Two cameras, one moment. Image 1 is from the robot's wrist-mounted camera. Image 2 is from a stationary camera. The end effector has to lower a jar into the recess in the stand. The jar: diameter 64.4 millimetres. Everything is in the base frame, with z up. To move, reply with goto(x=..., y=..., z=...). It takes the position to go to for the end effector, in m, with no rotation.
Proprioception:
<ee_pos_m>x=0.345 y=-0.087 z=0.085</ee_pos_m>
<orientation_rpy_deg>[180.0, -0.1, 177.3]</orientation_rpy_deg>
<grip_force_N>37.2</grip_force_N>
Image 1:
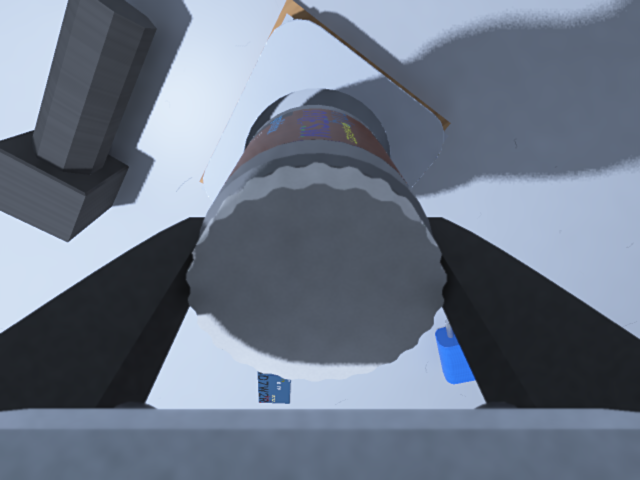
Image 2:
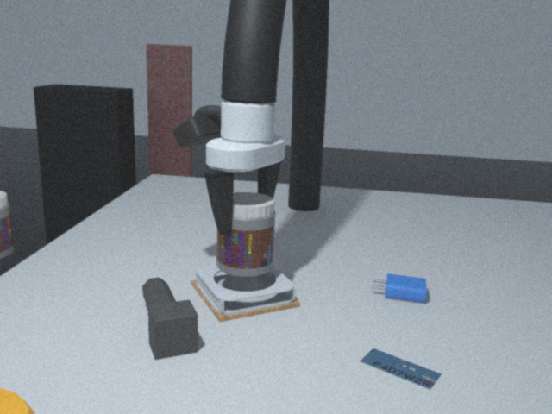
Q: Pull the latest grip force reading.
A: 37.2 N

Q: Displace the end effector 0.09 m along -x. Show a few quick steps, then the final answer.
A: Now at x=0.345 y=-0.087 z=0.085
Move by x=-0.090 y=0.000 z=0.000
x: 0.345 - 0.090 = 0.255
y: -0.087 + 0.000 = -0.087
z: 0.085 + 0.000 = 0.085
Answer: goto(x=0.255, y=-0.087, z=0.085)
